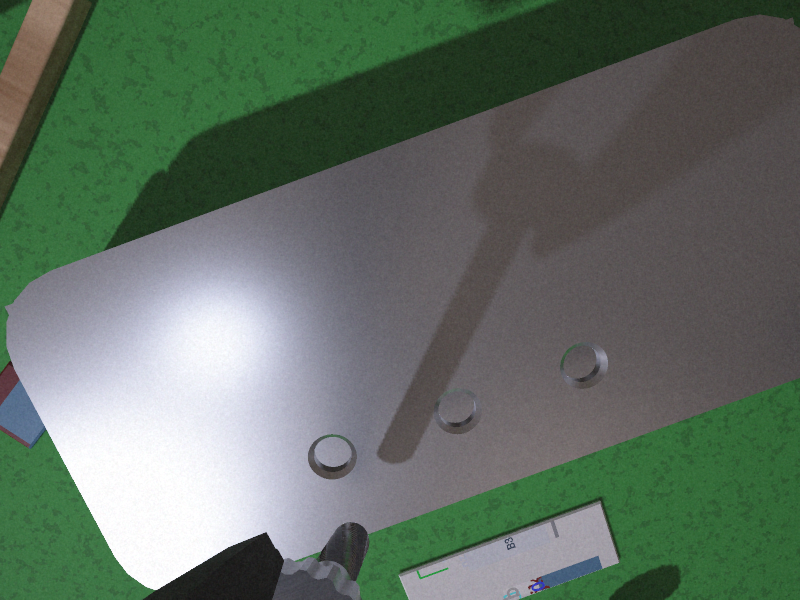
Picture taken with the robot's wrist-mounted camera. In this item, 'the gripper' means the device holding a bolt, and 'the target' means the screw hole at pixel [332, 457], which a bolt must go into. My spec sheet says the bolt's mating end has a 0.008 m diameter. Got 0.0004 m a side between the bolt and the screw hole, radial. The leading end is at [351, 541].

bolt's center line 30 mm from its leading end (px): [325, 589]
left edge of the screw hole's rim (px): [313, 455]
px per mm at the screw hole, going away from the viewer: 4.0
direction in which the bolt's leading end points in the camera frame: [0.03, 0.17, 0.98]
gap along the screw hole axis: 14.4 mm
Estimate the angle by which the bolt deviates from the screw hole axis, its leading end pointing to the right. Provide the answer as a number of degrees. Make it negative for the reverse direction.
8
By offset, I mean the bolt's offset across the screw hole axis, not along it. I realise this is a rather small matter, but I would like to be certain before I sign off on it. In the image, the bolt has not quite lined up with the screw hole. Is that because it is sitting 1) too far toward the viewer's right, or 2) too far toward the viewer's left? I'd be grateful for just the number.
1
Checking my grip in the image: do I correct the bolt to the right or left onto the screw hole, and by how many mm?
Left, 5.8 mm
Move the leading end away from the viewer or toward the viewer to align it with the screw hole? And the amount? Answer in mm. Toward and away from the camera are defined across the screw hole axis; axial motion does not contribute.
toward, 11.3 mm
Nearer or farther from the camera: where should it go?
nearer
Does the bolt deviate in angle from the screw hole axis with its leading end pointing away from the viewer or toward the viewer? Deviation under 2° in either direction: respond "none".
away
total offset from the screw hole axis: 12.7 mm
